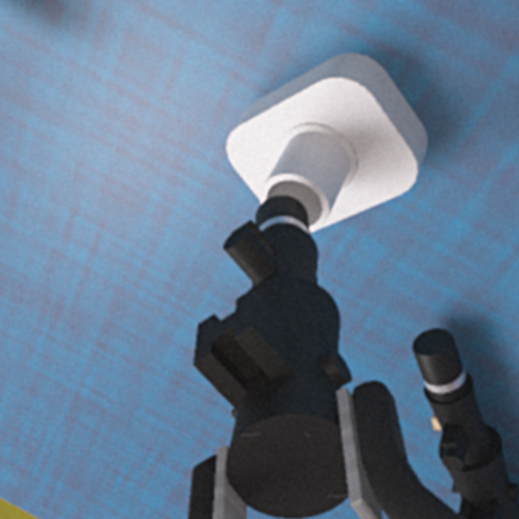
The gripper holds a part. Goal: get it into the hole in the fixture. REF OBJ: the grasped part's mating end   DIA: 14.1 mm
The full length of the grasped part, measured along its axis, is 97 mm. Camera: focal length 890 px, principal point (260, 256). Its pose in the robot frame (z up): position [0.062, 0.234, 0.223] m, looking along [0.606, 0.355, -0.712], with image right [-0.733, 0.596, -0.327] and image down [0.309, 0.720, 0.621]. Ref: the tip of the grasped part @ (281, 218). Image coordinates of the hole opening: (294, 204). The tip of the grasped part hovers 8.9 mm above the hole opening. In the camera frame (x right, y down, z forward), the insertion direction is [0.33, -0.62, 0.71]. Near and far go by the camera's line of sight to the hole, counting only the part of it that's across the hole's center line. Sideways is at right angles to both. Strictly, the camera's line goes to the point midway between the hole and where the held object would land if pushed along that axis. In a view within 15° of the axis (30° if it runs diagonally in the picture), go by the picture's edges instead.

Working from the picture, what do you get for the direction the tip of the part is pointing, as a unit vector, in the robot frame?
[0.39, -0.03, -0.92]

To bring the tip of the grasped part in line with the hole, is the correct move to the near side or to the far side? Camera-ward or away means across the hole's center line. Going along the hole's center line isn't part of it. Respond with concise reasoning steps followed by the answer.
Tip at (281, 218), hole at (294, 204)
Gap along the axis ≈ 8.9 mm
Pushed straight in, it lands at (291, 198)
Its miss has a component of 3.7 px to the near side
Scale that way ≈ 2.8 px/mm
Offset = 3.7 / 2.8 = 1.3 mm
Answer: Far side

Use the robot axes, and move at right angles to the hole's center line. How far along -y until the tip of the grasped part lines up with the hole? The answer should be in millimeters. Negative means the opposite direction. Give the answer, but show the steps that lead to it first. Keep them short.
Move right ≈ 1.3 mm, along [-0.51, 0.86, 0.00]
Move to the far side ≈ 1.3 mm, along [0.86, 0.51, 0.00]
y: 1.3 × 0.86 + 1.3 × 0.51 = 1.8 mm
Answer: -1.8

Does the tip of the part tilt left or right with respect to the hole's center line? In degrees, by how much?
13° left

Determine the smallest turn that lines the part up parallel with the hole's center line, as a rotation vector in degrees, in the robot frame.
[2, 23, 0]

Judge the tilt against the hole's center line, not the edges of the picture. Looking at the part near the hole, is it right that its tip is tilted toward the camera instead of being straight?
No

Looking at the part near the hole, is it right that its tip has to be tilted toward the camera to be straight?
Yes

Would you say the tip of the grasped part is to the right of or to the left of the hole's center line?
Left

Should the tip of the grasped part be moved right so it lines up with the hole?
Yes

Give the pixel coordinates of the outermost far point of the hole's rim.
(284, 223)

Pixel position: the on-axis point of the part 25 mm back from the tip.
(283, 263)

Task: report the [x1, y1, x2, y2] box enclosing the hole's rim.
[266, 180, 322, 228]

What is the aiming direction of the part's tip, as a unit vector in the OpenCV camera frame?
[0.00, -0.47, 0.88]
